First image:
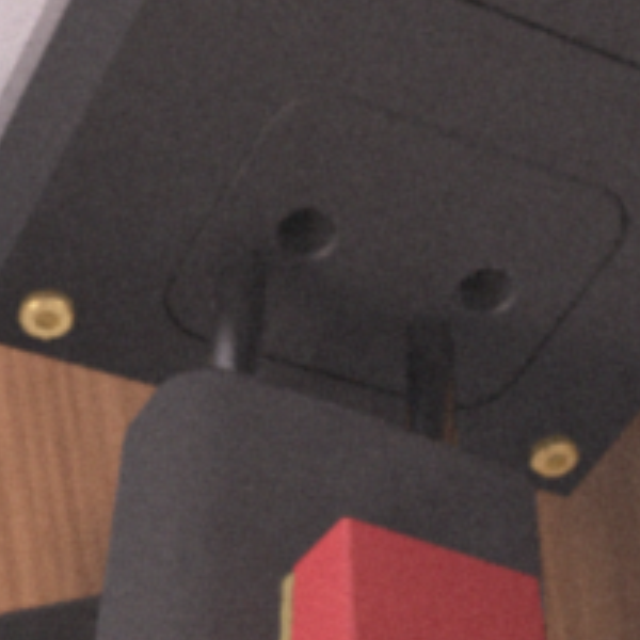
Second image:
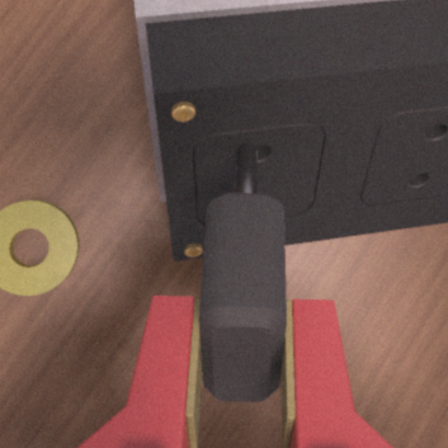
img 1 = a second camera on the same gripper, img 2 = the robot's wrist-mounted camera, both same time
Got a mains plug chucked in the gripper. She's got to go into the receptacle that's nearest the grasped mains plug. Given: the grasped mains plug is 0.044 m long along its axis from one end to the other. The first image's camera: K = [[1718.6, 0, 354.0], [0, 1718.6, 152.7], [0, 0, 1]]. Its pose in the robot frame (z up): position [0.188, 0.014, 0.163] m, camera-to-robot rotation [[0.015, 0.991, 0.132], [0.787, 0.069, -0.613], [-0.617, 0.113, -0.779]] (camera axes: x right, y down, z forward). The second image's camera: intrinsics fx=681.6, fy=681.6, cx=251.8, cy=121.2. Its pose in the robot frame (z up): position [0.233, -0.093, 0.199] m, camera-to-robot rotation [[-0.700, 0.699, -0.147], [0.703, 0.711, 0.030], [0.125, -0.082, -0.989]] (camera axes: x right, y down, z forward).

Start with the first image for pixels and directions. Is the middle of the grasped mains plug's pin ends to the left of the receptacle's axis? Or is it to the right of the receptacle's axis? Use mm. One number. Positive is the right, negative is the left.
-6
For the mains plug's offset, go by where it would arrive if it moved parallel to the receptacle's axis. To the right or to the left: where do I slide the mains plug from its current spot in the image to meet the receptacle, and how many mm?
To the right, 6 mm
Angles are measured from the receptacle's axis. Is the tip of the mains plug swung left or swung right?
It's swung right.
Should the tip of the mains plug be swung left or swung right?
It should be swung left.
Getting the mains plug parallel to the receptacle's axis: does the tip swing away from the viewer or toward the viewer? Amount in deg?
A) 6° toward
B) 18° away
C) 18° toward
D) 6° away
D
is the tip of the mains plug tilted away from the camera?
no
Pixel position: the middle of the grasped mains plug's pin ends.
[338, 294]
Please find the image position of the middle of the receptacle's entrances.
[398, 264]
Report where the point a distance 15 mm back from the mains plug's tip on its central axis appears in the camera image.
[334, 432]
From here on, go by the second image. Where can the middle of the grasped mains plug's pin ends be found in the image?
[246, 177]
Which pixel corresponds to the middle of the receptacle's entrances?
[258, 179]
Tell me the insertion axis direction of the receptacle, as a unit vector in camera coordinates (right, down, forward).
[-0.17, -0.75, 0.64]
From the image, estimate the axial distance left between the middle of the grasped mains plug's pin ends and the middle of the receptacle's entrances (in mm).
3
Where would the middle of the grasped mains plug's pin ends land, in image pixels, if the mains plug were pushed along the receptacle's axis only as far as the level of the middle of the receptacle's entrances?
[244, 168]
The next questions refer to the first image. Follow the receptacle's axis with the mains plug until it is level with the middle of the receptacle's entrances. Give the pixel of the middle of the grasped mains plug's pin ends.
[334, 275]
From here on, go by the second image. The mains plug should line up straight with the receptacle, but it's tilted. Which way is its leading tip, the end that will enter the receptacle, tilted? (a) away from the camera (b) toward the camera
a
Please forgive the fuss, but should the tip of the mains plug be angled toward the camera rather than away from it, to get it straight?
Yes
